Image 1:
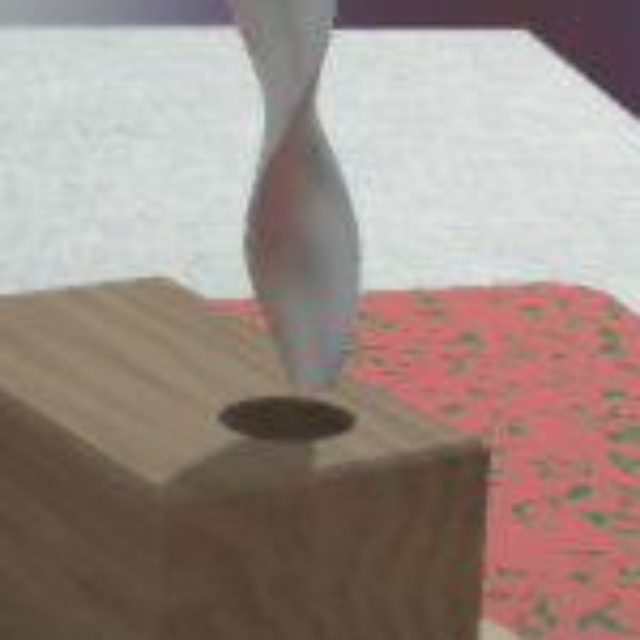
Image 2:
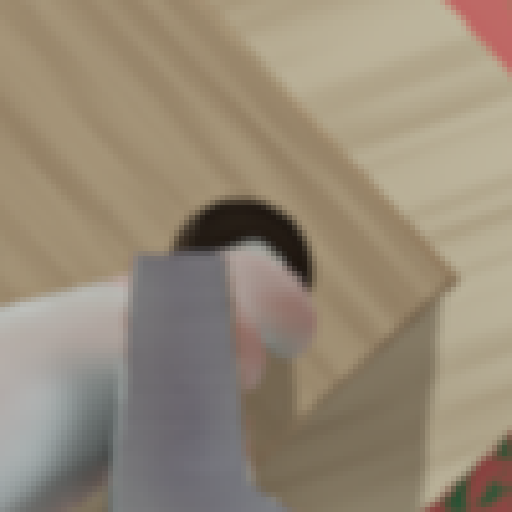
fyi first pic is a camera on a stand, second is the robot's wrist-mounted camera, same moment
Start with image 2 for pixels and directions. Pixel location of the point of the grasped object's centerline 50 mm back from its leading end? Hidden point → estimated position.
[173, 345]
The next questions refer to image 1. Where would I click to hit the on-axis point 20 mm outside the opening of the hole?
[294, 247]
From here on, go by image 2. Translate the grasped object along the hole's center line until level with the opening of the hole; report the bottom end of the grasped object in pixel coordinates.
[272, 297]
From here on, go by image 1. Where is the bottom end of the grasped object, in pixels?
[313, 376]
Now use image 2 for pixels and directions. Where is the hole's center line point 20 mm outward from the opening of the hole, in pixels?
[231, 282]
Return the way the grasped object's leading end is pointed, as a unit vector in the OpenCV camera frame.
[0.14, -0.14, 0.98]
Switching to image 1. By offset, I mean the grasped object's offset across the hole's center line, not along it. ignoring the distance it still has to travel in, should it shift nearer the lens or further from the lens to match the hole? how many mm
further from the lens, 3.3 mm
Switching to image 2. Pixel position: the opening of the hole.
[240, 271]
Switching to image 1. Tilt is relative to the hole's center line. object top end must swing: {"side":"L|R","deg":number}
{"side":"R","deg":7}
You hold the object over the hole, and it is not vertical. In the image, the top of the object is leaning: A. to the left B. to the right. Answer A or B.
A
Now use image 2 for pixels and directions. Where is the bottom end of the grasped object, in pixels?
[270, 301]
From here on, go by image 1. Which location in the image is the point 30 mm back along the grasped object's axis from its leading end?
[290, 113]
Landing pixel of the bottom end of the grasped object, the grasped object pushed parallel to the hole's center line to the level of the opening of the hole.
[310, 429]
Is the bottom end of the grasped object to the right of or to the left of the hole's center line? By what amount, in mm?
Right, 2.7 mm
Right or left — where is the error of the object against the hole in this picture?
Right
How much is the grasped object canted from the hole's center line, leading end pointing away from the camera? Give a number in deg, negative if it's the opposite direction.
-1
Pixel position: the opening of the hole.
[287, 418]
